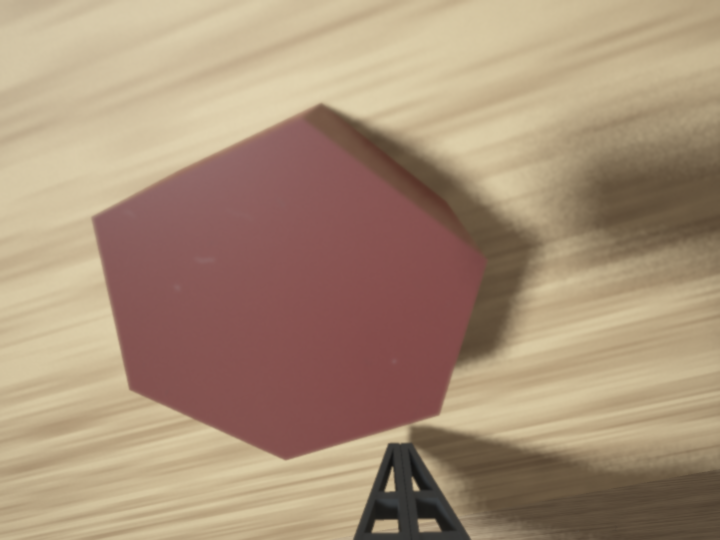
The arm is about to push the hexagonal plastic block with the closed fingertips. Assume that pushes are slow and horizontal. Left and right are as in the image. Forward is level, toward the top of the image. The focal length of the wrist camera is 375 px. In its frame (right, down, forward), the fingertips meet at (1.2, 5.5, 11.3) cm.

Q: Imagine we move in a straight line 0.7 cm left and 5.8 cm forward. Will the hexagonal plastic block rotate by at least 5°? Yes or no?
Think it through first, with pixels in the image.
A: The push goes from (399, 452) to (379, 286).
In the image, it goes mostly up.
The center of mass is at (302, 286). Projected to the push's height, it's at (306, 272).
The push's line passes right of the center of mass.
Pushing up, right of the center of mass, turns it counterclockwise.
Answer: Yes

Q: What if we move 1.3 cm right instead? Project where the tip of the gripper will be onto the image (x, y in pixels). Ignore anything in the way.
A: (441, 452)

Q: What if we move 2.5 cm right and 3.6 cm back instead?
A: (465, 521)
